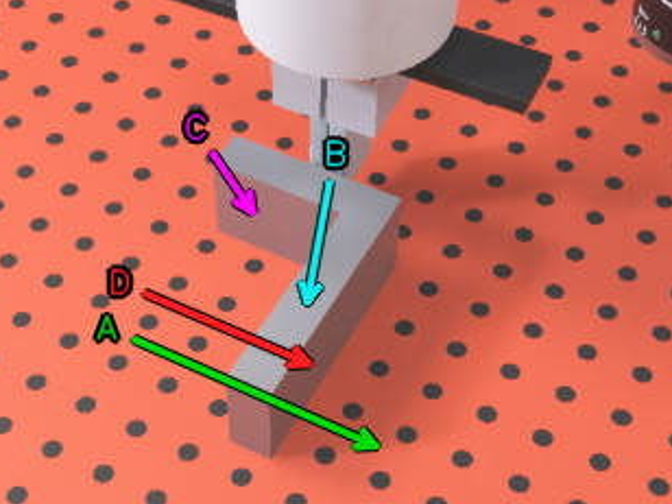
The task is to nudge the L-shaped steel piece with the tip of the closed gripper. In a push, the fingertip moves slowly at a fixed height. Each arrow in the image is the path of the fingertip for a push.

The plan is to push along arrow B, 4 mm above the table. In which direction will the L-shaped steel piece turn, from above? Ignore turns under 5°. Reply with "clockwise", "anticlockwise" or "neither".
neither
